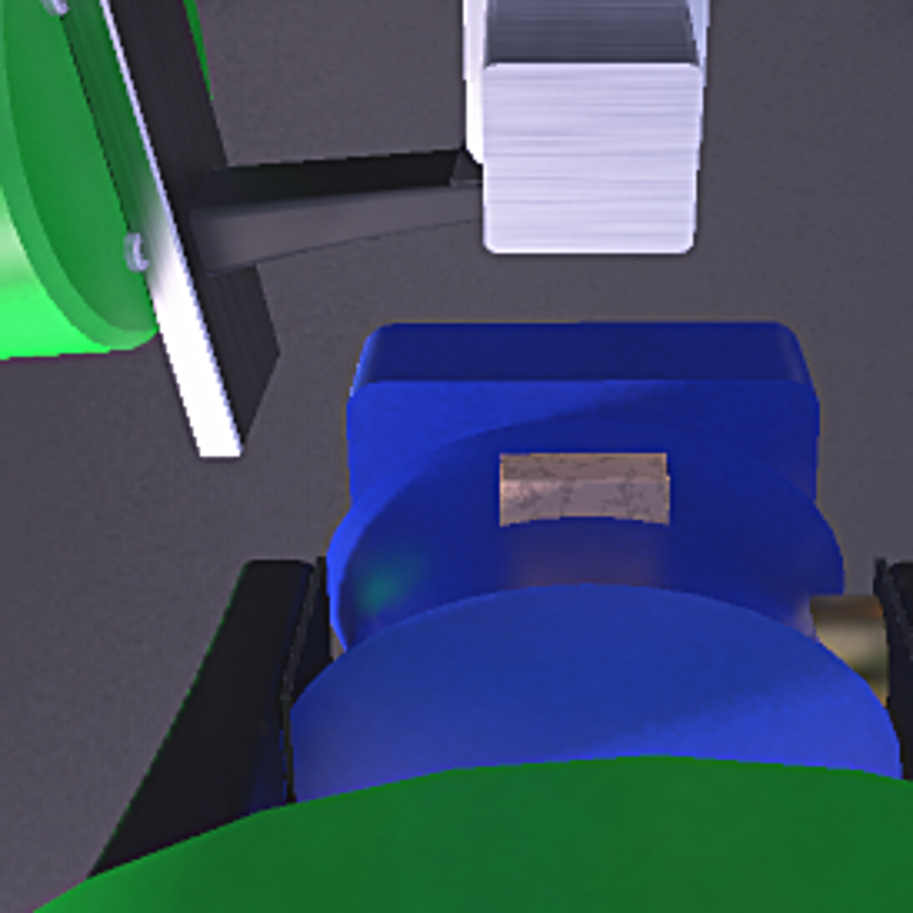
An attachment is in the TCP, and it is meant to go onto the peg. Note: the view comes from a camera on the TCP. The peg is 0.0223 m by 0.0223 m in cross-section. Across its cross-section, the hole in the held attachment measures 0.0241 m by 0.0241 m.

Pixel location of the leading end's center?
(582, 514)

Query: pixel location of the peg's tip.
(590, 161)

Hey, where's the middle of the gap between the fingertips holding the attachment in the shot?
(600, 623)

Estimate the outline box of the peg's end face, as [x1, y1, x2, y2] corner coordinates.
[480, 63, 703, 253]

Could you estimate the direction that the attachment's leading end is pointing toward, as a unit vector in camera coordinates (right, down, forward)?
[0.00, -0.35, 0.93]

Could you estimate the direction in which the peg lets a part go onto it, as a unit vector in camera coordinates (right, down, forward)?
[-0.01, -0.54, 0.84]

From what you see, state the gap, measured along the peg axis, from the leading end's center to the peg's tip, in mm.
54.0 mm

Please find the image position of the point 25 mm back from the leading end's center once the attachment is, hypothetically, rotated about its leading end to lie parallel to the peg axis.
(590, 775)

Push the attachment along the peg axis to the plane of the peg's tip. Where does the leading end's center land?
(571, 170)

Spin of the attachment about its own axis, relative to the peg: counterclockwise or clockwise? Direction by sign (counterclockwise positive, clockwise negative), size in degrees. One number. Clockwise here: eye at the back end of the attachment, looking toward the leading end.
+1

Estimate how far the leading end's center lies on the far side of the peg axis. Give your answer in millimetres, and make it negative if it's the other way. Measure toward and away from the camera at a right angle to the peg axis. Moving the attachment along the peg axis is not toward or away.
+0.9

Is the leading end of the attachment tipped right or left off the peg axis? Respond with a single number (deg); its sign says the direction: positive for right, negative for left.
0

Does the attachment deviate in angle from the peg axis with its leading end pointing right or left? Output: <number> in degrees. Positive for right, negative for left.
0

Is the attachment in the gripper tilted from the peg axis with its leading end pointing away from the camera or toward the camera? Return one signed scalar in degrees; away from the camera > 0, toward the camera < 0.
+12

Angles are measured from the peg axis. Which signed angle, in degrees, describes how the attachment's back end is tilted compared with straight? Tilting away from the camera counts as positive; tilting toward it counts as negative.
-12°

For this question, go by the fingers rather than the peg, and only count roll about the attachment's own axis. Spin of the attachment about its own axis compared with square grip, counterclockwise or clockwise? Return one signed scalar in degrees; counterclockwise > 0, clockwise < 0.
+1
